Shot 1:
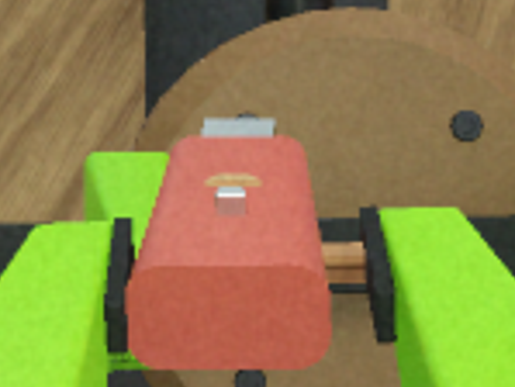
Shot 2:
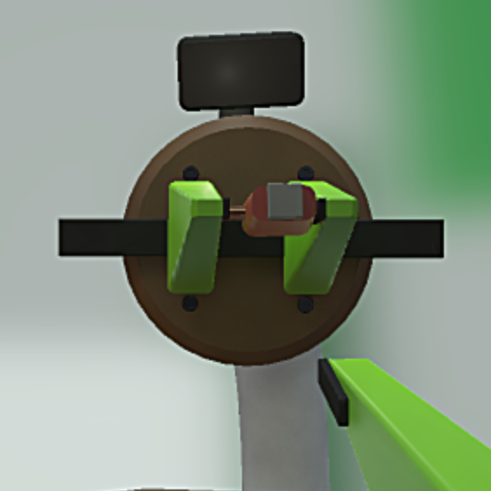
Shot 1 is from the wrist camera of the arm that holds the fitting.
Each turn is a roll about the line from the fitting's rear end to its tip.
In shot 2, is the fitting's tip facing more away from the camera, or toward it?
Toward

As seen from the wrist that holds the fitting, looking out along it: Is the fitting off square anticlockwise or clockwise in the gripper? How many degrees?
1 degree clockwise

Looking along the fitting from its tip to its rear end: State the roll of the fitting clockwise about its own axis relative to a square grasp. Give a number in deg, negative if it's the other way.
-1
